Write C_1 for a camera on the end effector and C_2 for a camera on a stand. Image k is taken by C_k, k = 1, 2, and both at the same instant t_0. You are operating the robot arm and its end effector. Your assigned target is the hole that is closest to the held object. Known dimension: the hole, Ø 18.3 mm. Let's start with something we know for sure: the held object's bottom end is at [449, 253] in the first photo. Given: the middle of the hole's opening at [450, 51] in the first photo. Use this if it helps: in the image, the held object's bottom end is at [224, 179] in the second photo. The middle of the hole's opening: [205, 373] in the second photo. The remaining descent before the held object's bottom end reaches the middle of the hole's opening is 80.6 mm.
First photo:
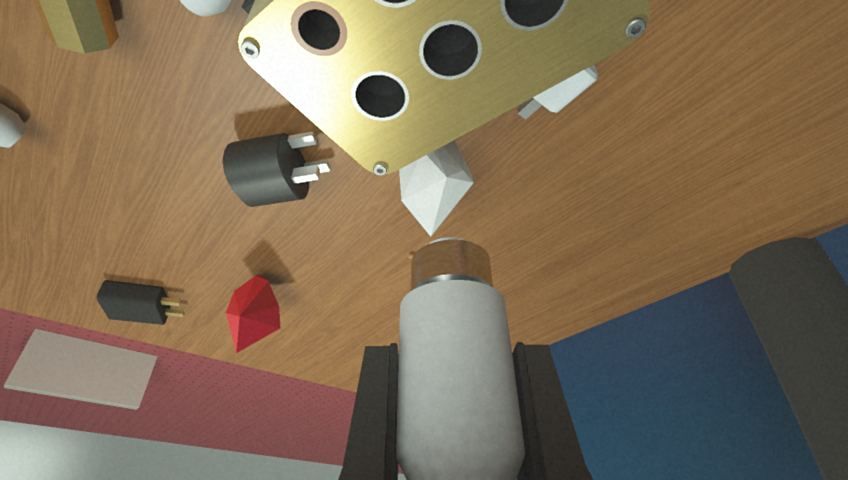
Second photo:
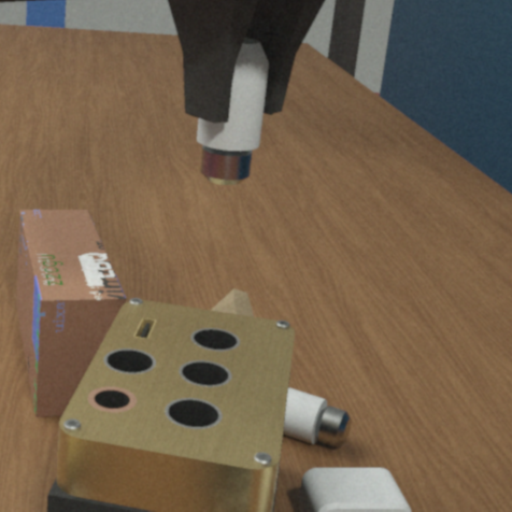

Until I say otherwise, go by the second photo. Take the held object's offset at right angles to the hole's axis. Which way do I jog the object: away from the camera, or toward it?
away
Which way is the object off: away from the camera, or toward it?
toward
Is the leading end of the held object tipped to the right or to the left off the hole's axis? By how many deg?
0°
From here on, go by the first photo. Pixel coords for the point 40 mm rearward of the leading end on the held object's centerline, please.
[459, 438]
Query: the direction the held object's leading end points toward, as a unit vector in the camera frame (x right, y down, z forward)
[-0.01, -0.81, 0.59]
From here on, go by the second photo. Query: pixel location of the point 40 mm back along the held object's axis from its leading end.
[235, 69]
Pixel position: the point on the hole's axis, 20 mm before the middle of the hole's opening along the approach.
[210, 327]
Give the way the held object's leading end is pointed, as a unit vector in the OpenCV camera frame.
[-0.07, 0.95, 0.32]
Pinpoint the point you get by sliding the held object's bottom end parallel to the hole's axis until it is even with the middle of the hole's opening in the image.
[203, 378]
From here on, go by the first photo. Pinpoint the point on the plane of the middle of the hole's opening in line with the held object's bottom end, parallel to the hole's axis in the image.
[440, 57]
